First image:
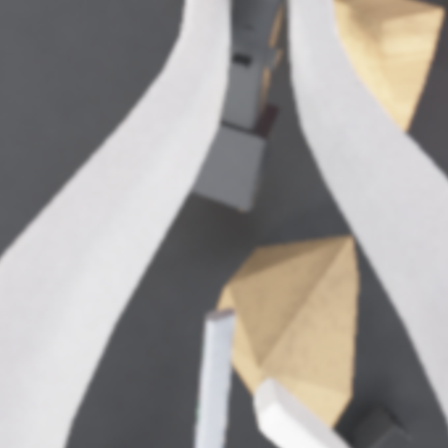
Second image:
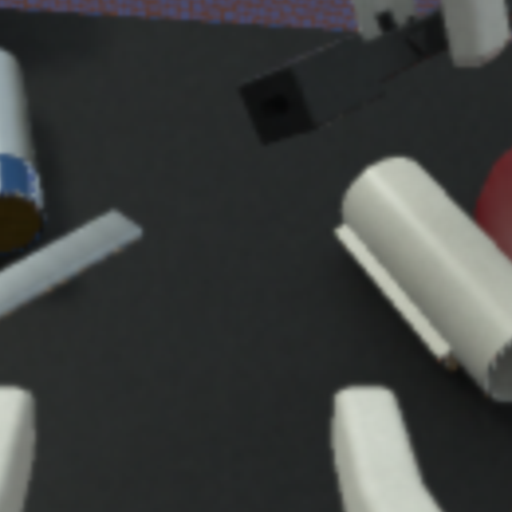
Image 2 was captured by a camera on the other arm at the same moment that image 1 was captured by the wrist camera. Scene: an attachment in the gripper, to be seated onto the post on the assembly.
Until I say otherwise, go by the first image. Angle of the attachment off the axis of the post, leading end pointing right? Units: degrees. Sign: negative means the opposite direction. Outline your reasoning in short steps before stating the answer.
Leading end at (219, 181)
20 mm back along its center line: (243, 70)
If it were straight, that would be at (229, 69)
The difference has a component of 14.3 px right
At about 6.86 px/mm, that's 14.3 / 6.86 = 2.1 mm
Its tail end leans asin(2.1 / 20) = 6° that way, so its leading end points left
Final answer: -6
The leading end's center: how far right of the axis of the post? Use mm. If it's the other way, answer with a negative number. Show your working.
Leading end at (219, 181), post at (221, 314)
Gap along the axis ≈ 30.3 mm
Pushed straight on, it lands at (207, 330)
Its miss has a component of 12.5 px left
Scale that way ≈ 6.0 px/mm
Offset = 12.5 / 6.0 = 2.1 mm
Final answer: -2.1
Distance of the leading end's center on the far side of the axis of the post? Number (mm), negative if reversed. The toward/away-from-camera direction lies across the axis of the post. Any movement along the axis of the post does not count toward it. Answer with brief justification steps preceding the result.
The first image: leading end at (219, 181), post at (221, 314)
The second image: leading end at (274, 106), post at (126, 225)
Let g be the gap along the axis, d the offset away from the first image's camera, and s the offset to the right in the first image
s ≈ -2.1 mm
In the first image it looks 18.1 mm out along the axis: 0.68 g + 0.73 d + 0.01 s = 18.1
In the second image it looks 24.2 mm out along the axis: 0.81 g - 0.21 d + 0.54 s = 24.2
Solving: g = 30.4 mm, d = -3.5 mm
Final answer: -3.5
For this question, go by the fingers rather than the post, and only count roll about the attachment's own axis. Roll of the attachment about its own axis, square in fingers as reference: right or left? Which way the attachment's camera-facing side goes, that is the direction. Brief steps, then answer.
Across its leading end, its midline runs from (182, 168) to (257, 194)
Square in the fingers, that would run from (180, 175) to (258, 187)
So it's rolled about 15° left
Final answer: Left
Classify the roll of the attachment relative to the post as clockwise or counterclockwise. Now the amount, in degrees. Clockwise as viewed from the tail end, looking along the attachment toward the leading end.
41° clockwise
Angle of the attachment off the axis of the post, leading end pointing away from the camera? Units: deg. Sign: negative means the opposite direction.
-1
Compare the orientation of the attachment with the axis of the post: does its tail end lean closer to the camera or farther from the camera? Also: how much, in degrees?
1° farther
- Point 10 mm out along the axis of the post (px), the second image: (185, 192)
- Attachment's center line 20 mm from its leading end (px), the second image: (379, 57)
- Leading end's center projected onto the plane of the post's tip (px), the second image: (106, 196)
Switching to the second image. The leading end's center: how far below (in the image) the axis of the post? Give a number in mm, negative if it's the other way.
-4.0
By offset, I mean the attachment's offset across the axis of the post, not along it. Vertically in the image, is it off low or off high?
High
